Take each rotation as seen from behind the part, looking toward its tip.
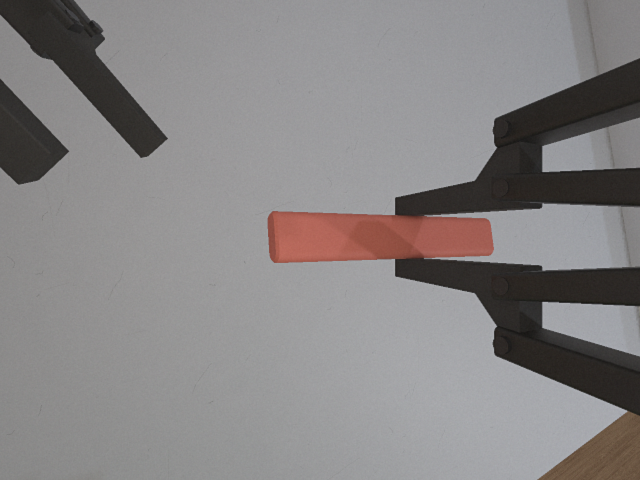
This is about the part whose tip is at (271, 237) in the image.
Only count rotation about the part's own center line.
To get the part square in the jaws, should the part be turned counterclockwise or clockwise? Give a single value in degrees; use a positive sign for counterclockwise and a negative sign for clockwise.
9
